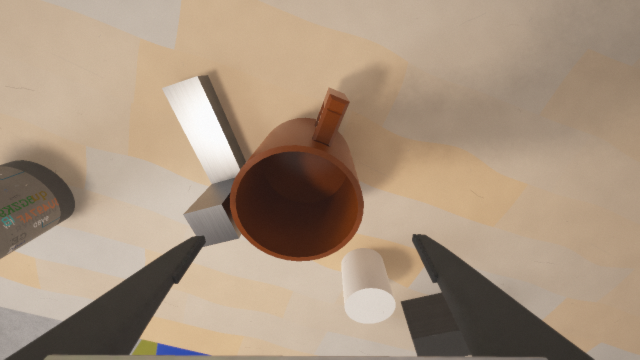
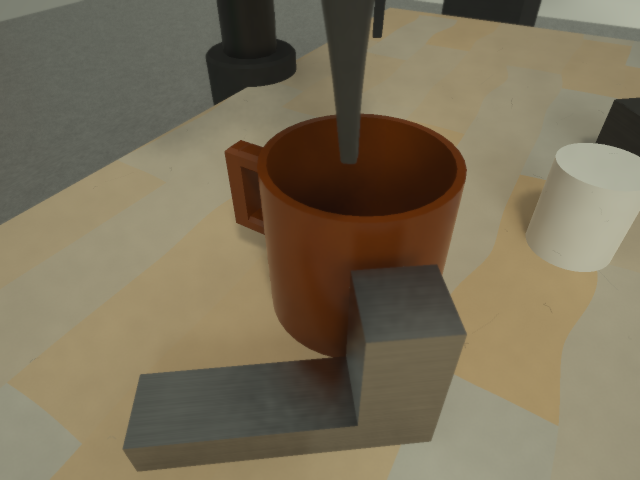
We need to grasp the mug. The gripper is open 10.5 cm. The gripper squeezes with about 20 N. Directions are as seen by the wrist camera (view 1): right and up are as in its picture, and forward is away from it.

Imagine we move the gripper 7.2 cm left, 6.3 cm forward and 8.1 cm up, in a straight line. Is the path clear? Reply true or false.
false

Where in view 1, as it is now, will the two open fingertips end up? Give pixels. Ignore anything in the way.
(148, 113) and (286, 110)

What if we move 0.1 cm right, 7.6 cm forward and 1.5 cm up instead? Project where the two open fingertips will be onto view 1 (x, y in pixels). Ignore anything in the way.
(249, 198) and (379, 196)

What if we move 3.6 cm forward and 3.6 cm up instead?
(230, 171) and (391, 169)

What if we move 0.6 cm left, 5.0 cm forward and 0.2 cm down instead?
(229, 224) and (377, 223)

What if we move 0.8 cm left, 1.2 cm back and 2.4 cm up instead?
(175, 192) and (404, 189)

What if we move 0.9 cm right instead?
(223, 238) and (430, 237)

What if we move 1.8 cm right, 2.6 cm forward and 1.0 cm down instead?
(253, 245) and (425, 243)

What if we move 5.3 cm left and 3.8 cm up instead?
(102, 164) and (306, 161)

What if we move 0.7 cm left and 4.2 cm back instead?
(130, 266) and (435, 264)
